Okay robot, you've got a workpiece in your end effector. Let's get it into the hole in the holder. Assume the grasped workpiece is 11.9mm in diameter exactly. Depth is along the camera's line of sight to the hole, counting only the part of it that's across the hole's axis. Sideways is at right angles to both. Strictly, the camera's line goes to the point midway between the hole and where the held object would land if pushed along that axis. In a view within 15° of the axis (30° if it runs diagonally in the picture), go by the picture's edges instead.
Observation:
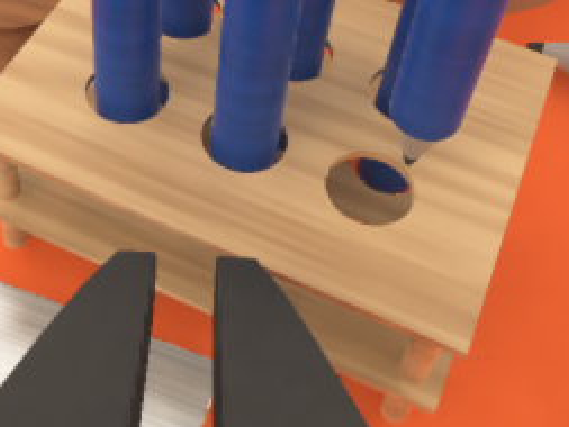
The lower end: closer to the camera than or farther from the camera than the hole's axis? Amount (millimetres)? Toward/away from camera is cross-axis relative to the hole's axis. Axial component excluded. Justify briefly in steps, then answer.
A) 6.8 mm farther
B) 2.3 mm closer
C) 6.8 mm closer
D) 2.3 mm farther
Lower end at (408, 163), hole at (370, 187)
Gap along the axis ≈ 1.2 mm
Pushed straight in, it lands at (406, 167)
Its miss has a component of 30.9 px farther from the camera
Scale that way ≈ 4.57 px/mm
Offset = 30.9 / 4.57 = 6.8 mm
Answer: A
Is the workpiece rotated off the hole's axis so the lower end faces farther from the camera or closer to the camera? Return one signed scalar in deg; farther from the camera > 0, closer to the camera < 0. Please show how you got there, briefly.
If it were straight, the workpiece would be seen about 39° from end-on
It's seen about 37° from end-on
Its top leans 39 - 37 = 2° closer to the camera, so its lower end points farther from the camera
Answer: 2
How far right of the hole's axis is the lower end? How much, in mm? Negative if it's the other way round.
4.9
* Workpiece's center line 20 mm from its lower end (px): (432, 91)
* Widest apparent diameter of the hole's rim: 92 px
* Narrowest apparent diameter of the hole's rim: 72 px
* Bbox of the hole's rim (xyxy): [325, 151, 414, 225]
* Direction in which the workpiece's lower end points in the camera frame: [-0.02, 0.64, 0.77]
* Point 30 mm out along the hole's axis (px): (405, 71)
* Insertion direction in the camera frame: [-0.04, 0.67, 0.74]
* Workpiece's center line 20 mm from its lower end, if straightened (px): (434, 88)
